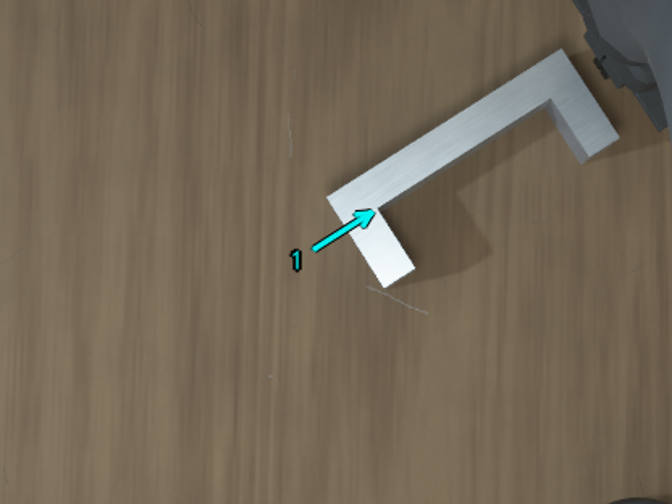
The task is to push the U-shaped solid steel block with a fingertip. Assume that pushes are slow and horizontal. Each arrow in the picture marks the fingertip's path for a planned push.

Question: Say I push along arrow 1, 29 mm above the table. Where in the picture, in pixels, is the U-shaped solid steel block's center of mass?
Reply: (462, 156)

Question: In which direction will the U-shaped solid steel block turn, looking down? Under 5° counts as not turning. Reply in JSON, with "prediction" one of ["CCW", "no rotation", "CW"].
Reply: {"prediction": "no rotation"}
